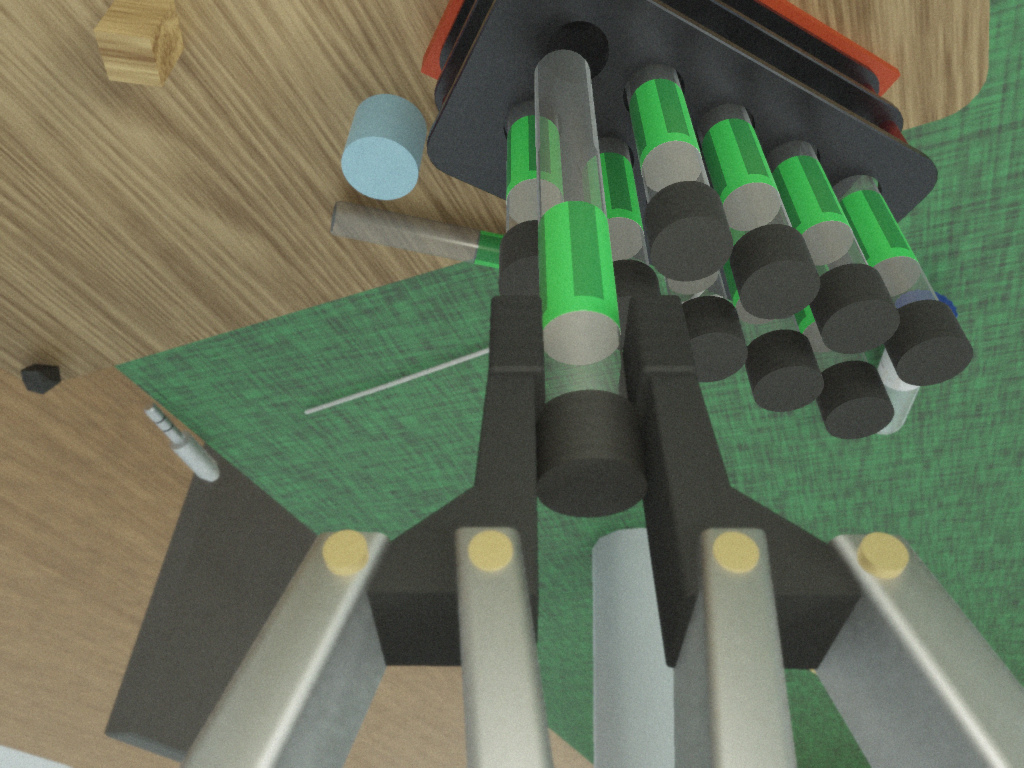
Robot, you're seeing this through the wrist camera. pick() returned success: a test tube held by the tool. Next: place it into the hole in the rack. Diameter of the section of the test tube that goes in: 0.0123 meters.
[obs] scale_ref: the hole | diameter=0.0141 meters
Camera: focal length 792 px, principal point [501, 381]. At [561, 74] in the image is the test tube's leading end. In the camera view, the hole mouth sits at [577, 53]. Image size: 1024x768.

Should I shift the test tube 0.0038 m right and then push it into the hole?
Not yet. Tilt the test tube's rear end 3 degrees towards the camera, pivoting on its leading end. Then make that move, and guide it straight in.

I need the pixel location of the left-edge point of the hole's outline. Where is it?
[546, 57]

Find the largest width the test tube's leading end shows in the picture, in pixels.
51

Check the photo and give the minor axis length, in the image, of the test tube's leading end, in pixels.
47

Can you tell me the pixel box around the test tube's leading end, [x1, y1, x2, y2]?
[536, 50, 587, 97]

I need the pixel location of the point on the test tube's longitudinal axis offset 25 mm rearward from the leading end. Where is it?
[566, 140]

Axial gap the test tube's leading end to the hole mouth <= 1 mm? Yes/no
no

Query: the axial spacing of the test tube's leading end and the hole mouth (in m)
0.0077

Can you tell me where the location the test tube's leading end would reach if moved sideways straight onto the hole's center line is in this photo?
[579, 68]

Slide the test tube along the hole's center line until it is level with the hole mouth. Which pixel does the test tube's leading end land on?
[560, 58]

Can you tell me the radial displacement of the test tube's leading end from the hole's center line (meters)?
0.0039
